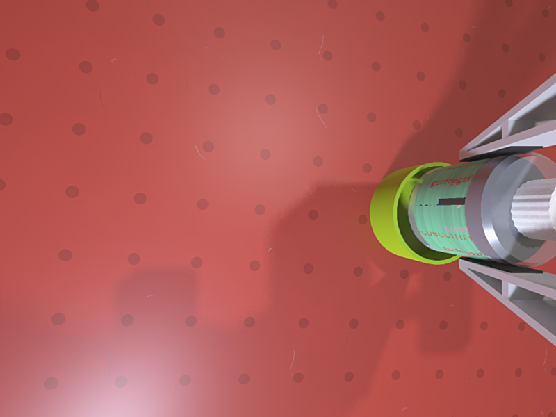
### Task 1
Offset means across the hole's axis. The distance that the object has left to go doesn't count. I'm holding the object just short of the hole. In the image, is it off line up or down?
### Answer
up

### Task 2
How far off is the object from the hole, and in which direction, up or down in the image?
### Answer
2.1 mm up

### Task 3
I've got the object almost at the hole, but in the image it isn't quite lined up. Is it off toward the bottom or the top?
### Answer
top
